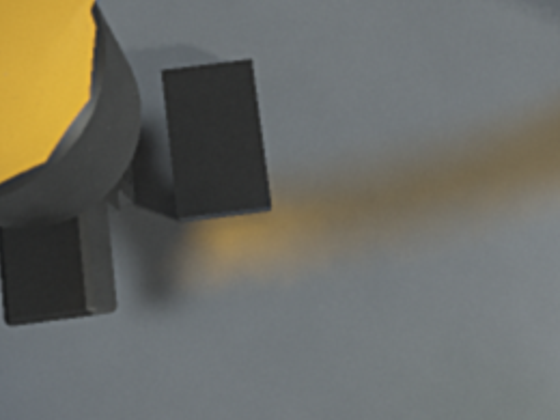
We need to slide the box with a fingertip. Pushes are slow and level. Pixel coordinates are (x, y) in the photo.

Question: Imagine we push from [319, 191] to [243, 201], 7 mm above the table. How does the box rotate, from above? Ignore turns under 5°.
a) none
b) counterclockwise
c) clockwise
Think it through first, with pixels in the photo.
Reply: In the photo, it goes mostly left.
The center of mass is at [216, 141].
The push's line passes below the center of mass.
Pushing left, below the center of mass, turns it clockwise.
Answer: c
